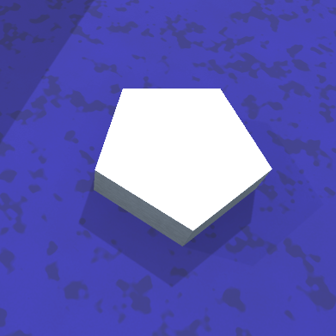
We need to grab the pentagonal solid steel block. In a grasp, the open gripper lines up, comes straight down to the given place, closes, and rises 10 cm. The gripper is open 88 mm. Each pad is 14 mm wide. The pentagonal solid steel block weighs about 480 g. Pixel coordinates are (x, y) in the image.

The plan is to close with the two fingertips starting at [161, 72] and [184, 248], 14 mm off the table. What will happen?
It's held firmly, and lifts cleanly.
